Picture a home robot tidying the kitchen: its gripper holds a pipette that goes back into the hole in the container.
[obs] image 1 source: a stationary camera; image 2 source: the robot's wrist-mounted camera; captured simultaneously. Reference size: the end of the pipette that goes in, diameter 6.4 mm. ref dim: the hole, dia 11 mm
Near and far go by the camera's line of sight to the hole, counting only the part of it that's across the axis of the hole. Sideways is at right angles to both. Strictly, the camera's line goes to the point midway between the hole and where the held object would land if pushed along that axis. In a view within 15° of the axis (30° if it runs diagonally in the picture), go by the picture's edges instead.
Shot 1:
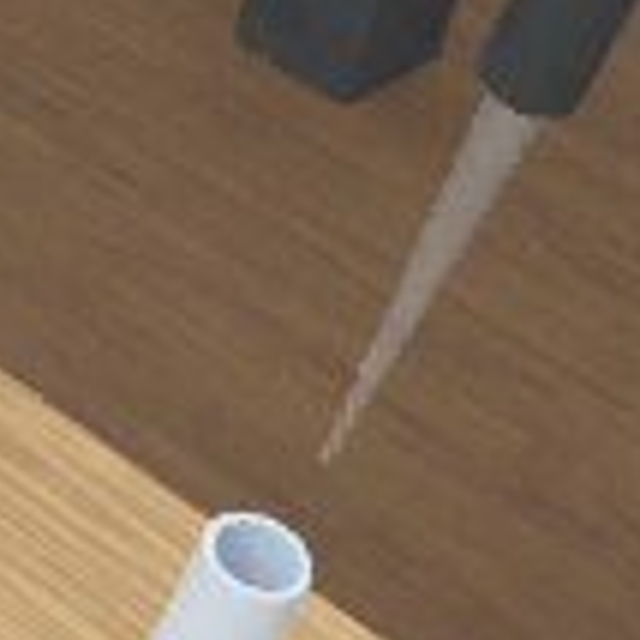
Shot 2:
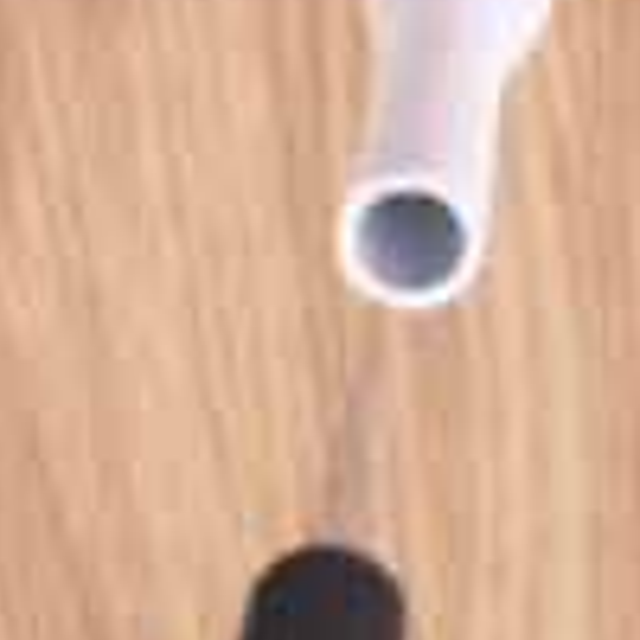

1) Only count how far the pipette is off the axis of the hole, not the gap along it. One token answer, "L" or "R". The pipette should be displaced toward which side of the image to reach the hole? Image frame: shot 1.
L
